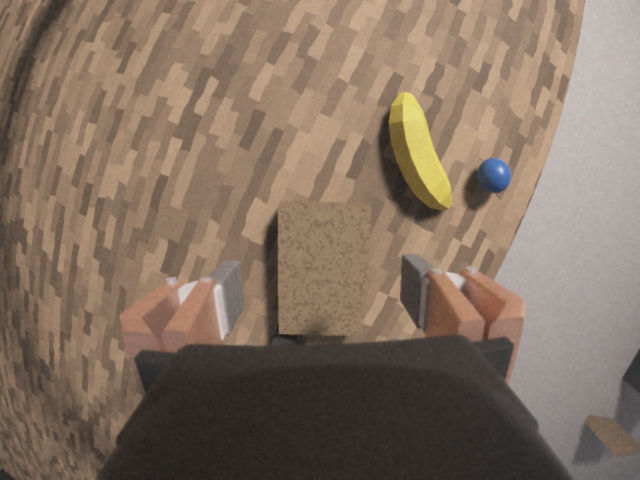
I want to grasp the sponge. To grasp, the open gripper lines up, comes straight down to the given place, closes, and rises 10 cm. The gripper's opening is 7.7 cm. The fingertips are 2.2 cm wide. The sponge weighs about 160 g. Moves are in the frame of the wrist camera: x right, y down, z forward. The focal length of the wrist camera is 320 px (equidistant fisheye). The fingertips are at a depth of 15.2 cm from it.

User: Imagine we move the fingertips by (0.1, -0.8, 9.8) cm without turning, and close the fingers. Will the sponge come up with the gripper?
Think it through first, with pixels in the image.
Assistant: Open fingertips: (272, 256) and (370, 253)
Their height above the table: 1.3 cm
Way in: clear.
The fingers overlap it by 1.6 cm from their tips.
Width at the pads: 6.7 cm
Once gripped, the pads press on it head-on.
Weight: about 160 g
Center of mass: (322, 268), 1.1 cm horizontally from the middle of where it's gripped
The pads can hold that.
Answer: Yes
